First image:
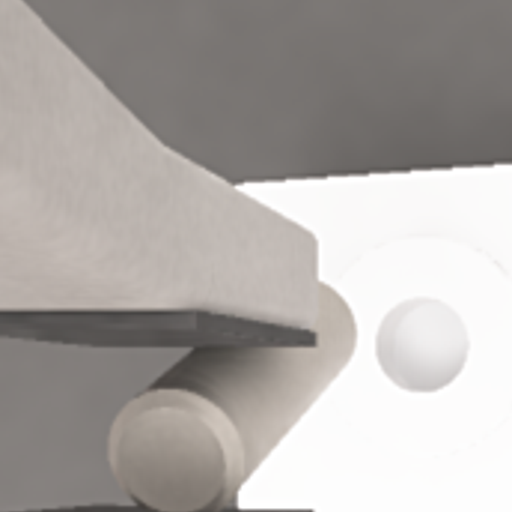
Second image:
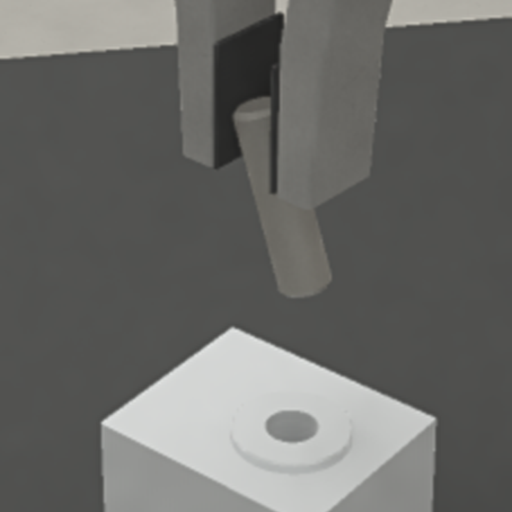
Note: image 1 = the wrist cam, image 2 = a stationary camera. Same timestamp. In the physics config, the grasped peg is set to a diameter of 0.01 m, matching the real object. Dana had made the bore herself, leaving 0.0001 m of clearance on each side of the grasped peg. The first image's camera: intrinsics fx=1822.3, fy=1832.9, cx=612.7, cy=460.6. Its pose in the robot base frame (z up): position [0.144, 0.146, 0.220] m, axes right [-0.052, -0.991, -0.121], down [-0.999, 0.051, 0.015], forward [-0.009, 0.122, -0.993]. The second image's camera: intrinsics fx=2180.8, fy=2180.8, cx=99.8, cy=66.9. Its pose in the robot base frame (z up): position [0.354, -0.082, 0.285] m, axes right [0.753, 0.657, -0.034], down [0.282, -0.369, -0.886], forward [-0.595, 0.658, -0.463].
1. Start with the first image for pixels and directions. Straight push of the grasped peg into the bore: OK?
No. Swing the grasped peg's rear end 18° toward the top of the picture, pivoting on its leading end. Move the grasped peg 3.8 mm right. Then push it straight in.
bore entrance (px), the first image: (421, 345)
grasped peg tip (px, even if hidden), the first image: (306, 328)
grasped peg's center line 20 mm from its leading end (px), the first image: (240, 393)
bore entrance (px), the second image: (291, 426)
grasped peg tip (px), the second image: (306, 288)
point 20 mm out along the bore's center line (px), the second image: (292, 338)
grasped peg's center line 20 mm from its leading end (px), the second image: (280, 188)
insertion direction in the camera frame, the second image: [0.03, 0.89, 0.46]
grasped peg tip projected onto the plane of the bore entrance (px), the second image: (305, 417)
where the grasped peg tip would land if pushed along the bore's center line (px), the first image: (386, 343)
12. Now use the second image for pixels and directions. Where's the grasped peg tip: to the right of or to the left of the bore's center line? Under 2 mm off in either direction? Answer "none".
right
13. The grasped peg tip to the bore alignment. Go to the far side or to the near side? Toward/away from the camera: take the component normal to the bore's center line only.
near side
